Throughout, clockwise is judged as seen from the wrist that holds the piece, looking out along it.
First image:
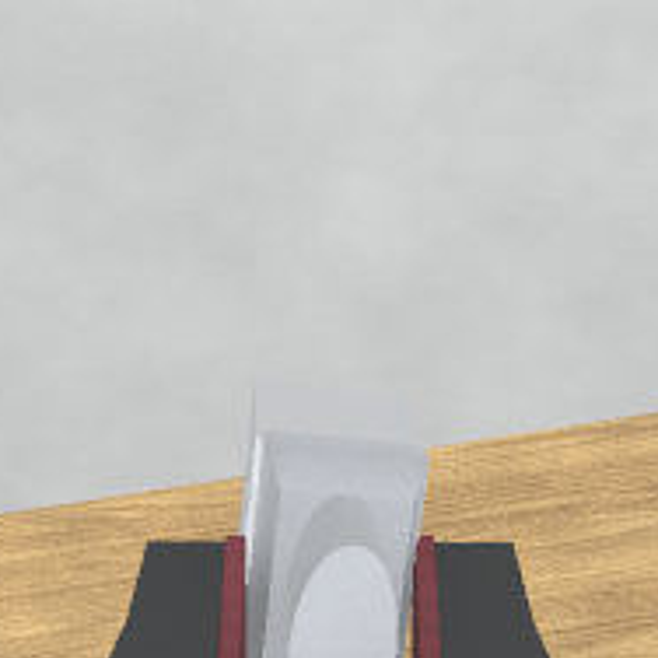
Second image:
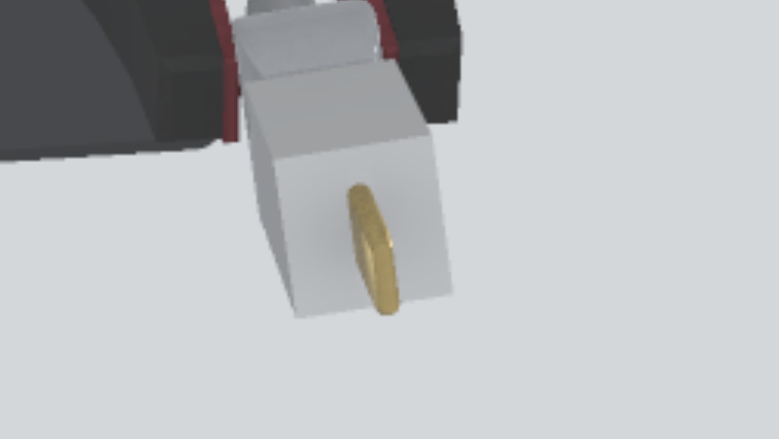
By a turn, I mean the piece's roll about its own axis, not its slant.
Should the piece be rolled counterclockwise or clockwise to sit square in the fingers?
Counterclockwise
